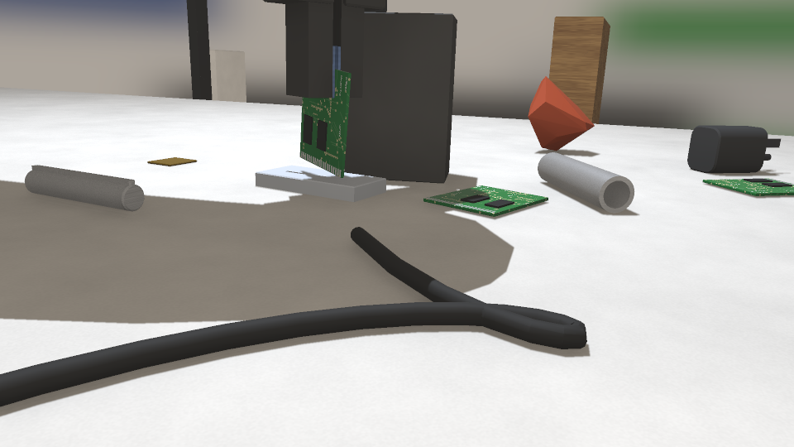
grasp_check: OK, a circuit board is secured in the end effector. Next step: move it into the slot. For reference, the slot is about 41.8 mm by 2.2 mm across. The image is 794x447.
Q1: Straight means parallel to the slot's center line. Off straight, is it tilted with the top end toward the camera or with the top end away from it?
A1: Top toward
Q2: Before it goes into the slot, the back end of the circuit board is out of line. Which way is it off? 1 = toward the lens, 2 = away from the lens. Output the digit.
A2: 1
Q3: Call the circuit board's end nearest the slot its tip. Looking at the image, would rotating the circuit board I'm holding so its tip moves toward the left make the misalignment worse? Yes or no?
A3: Yes
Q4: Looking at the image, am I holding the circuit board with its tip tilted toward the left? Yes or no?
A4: Yes
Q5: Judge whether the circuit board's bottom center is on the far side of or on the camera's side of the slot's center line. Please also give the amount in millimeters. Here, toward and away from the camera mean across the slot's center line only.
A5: Hard to tell from this view: probably between 8 mm to the camera's side and 5 mm to the far side. A closer look or another angle would help.
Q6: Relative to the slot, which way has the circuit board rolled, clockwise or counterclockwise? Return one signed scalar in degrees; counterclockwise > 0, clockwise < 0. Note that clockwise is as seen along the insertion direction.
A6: -20
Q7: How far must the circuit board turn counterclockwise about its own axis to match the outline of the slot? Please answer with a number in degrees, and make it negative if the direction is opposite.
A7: 20
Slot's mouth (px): [316, 175]
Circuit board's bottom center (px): [320, 167]
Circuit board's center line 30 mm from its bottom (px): [323, 110]
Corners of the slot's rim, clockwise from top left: [285, 171], [287, 170], [349, 179], [347, 180]
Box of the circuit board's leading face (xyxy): [299, 157, 343, 178]
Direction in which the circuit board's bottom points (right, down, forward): [-0.10, 0.93, 0.36]
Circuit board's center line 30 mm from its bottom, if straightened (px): [320, 109]
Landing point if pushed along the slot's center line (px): [320, 176]
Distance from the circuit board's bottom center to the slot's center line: 3 mm
